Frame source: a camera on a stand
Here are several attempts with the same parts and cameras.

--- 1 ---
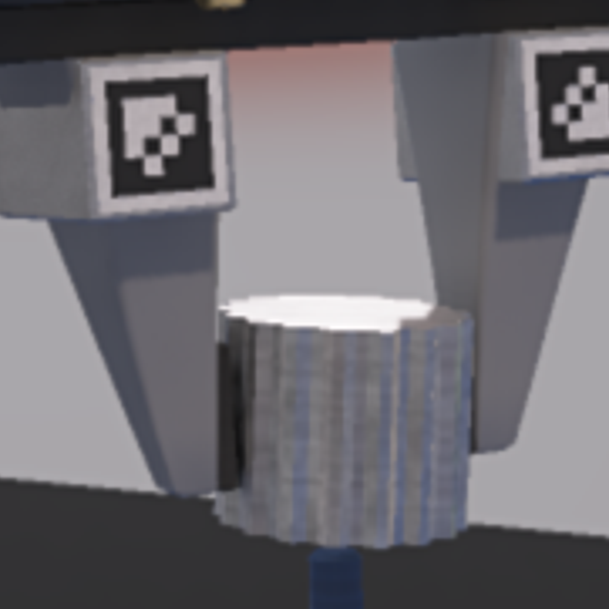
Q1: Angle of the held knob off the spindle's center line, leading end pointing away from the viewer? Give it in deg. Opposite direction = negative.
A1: 1.2
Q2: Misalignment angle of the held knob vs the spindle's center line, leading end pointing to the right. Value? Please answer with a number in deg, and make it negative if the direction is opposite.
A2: -3.4
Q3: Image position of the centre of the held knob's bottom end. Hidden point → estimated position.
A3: (339, 517)

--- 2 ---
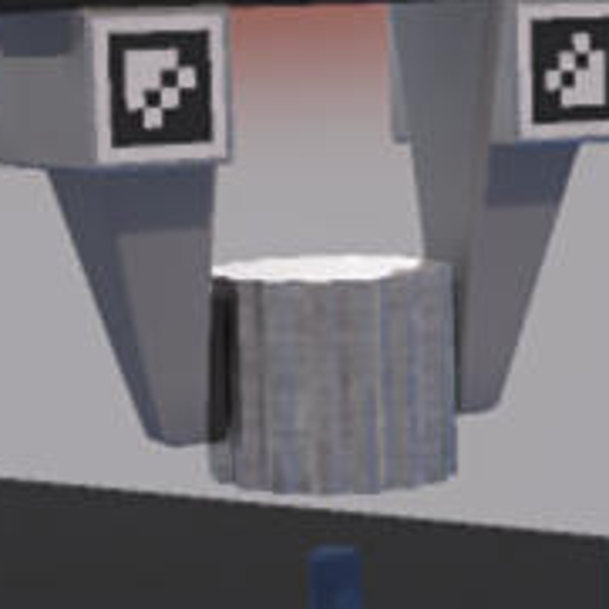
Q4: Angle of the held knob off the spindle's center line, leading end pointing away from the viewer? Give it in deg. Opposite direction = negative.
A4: 0.0
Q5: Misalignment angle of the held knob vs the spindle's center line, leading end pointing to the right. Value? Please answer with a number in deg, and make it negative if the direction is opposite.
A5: 0.0
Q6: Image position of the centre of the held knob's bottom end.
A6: (332, 472)
